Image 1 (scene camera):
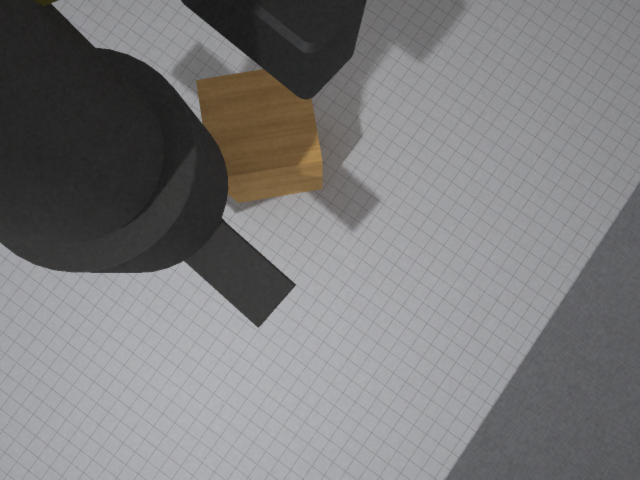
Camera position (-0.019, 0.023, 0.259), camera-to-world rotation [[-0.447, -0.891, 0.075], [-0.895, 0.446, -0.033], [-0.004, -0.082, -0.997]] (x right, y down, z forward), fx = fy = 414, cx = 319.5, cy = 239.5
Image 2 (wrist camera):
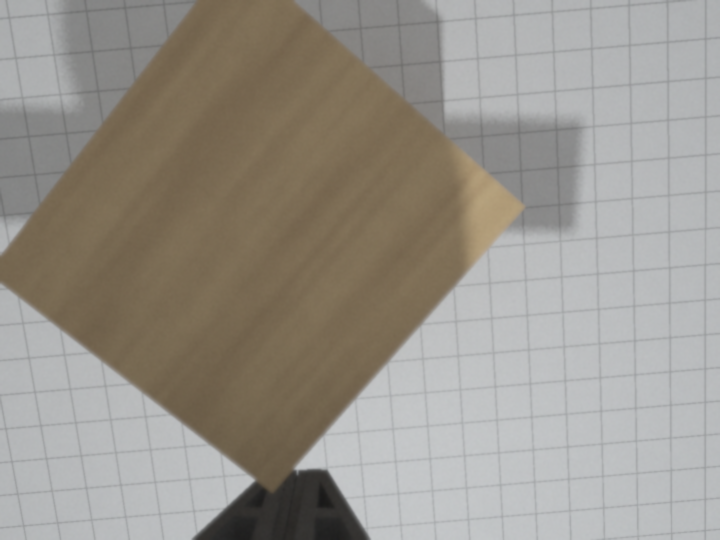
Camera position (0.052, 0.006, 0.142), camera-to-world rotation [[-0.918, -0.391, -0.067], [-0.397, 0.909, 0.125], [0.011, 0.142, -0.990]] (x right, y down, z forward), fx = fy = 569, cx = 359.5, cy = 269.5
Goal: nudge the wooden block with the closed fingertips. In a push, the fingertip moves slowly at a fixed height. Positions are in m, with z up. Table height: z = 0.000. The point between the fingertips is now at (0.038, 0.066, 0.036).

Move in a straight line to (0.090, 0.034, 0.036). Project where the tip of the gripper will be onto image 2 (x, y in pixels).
(106, 248)

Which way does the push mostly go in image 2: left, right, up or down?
up

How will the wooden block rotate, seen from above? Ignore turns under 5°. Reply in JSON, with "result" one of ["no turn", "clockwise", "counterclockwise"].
{"result": "clockwise"}
